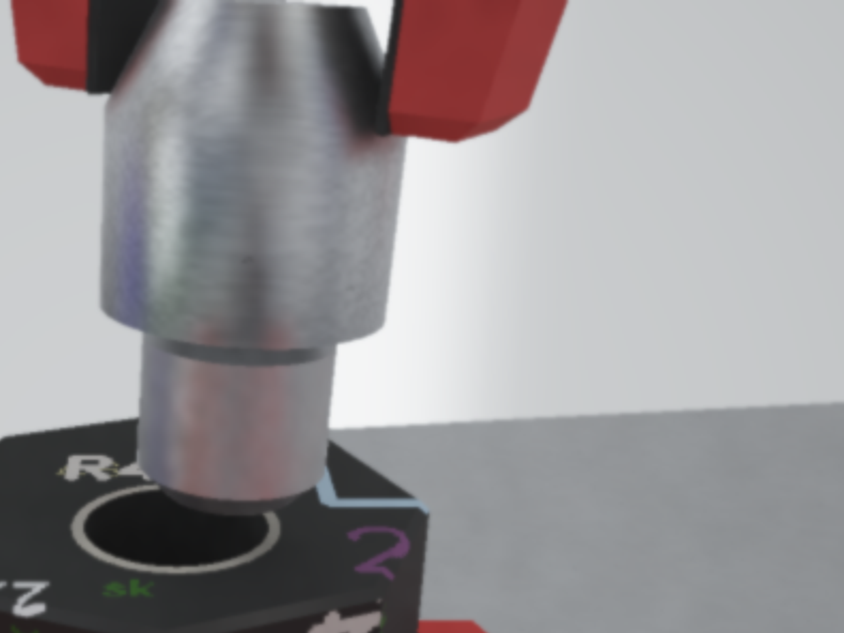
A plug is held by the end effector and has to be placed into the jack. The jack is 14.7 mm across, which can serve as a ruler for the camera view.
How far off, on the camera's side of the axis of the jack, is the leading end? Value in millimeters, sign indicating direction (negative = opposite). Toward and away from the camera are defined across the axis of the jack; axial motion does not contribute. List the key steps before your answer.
Leading end at (228, 489), jack at (176, 525)
Gap along the axis ≈ 4.1 mm
Pushed straight in, it lands at (227, 537)
Its miss has a component of 11.7 px toward the camera
Scale that way ≈ 5.49 px/mm
Offset = 11.7 / 5.49 = 2.1 mm
Final answer: 2.1
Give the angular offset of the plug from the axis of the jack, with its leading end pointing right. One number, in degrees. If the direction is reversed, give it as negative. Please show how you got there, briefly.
Leading end at (228, 489)
30 mm back along its center line: (259, 72)
If it were straight, that would be at (238, 72)
The difference has a component of 20.8 px right
At about 15.12 px/mm, that's 20.8 / 15.12 = 1.4 mm
Its tail end leans asin(1.4 / 30) = 3° that way, so its leading end points left
Final answer: -3
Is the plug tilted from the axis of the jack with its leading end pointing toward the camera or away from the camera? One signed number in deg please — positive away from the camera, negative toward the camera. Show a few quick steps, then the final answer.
If it were straight, the plug would be seen about 67° from end-on
It's seen about 68° from end-on
Its tail end leans 68 - 67 = 1° away from the camera, so its leading end points toward the camera
Final answer: -1
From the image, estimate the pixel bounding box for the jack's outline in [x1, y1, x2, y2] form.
[83, 488, 268, 567]
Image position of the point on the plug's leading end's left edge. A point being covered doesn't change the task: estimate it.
(164, 485)
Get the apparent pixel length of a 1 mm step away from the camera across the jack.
5.4
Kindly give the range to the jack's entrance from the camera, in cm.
9.8 cm
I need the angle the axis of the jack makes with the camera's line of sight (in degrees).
65°
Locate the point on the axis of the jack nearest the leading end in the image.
(176, 477)
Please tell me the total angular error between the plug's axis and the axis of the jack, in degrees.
3°
